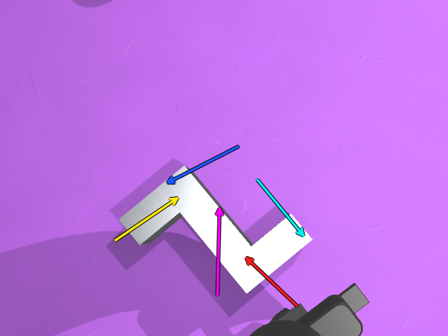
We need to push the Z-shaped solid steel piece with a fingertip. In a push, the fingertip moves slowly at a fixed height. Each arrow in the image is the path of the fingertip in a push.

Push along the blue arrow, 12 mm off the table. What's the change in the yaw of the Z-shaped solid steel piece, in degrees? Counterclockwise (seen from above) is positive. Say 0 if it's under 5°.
20
